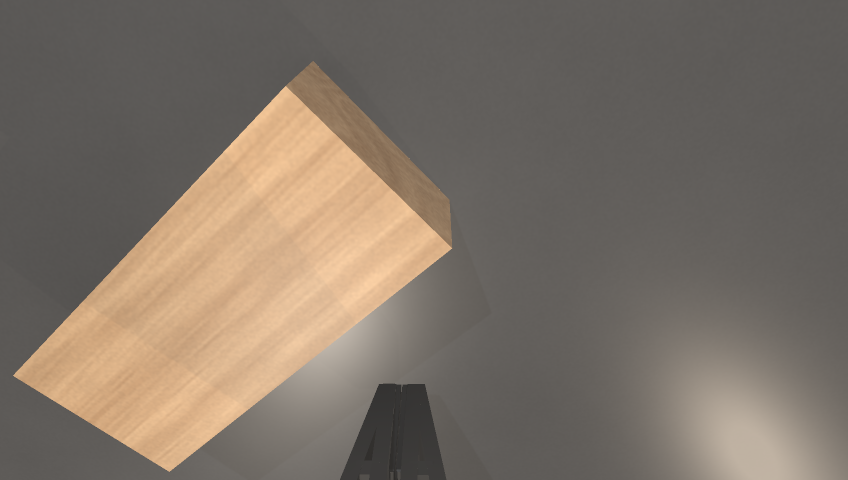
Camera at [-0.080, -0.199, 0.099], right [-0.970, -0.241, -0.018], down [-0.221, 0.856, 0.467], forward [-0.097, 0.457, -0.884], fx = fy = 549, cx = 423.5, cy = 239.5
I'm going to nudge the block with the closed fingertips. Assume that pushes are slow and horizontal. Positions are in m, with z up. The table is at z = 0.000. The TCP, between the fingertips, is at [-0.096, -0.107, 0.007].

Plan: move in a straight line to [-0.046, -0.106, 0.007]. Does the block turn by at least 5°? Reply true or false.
true

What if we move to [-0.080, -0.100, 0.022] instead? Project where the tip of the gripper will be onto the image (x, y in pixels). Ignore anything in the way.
[313, 476]

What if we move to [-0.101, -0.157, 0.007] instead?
[486, 222]
